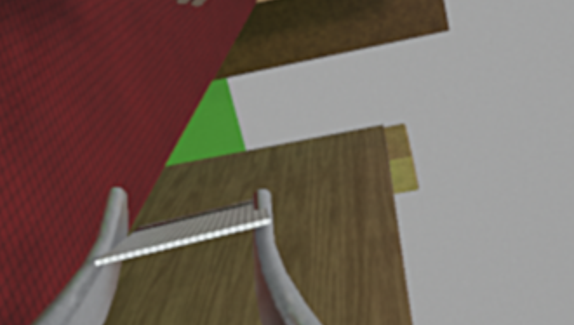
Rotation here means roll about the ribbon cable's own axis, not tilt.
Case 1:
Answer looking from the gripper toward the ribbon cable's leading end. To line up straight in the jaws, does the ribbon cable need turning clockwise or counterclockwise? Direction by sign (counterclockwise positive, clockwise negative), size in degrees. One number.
-14
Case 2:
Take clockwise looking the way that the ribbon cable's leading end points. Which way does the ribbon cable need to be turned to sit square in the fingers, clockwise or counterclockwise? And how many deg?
Clockwise, 14°
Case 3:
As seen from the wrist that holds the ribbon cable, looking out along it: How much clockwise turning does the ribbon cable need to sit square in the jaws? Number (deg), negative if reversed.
14
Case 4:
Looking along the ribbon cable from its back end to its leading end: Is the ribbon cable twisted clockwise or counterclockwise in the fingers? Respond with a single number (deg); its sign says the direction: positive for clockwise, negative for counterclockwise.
-14
